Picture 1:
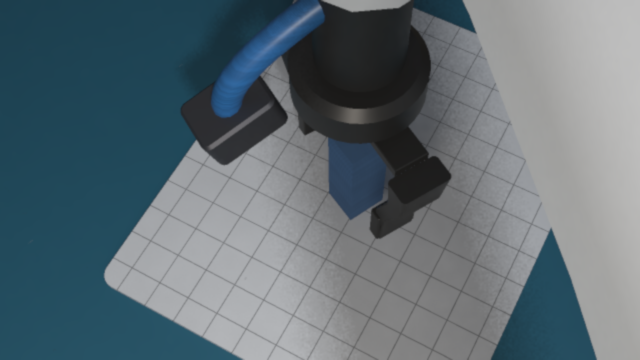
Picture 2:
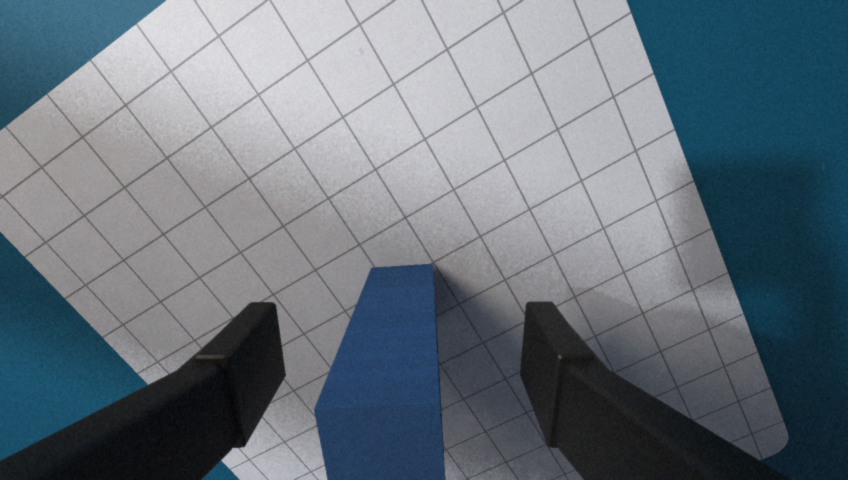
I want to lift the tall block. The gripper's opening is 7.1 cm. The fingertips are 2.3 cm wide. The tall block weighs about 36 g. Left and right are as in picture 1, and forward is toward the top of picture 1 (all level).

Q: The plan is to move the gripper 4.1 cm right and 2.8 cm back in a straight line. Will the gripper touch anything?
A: Yes.
